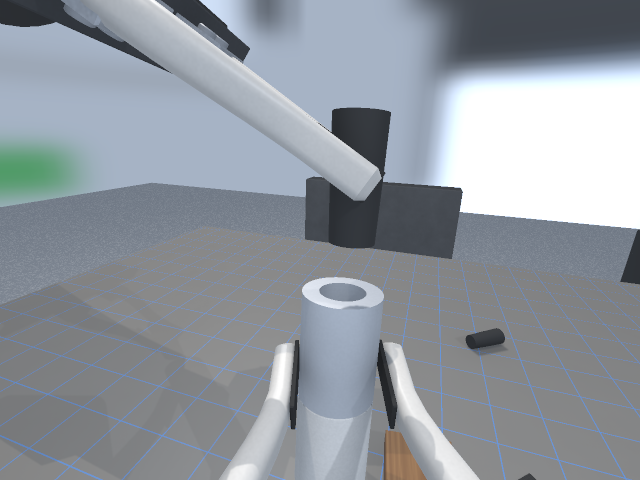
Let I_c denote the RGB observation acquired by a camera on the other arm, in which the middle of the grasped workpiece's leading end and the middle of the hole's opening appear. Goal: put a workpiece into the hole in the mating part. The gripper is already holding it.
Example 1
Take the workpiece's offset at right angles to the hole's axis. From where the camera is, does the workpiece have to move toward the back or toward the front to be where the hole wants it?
back

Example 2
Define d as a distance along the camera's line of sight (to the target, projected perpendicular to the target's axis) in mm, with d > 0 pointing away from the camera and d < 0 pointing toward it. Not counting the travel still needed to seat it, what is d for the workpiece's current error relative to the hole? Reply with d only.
-5.2
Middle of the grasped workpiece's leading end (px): (351, 242)
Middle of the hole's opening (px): (342, 291)
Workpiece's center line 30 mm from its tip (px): (360, 128)
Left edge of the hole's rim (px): (319, 289)
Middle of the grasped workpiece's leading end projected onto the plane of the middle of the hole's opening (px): (347, 298)
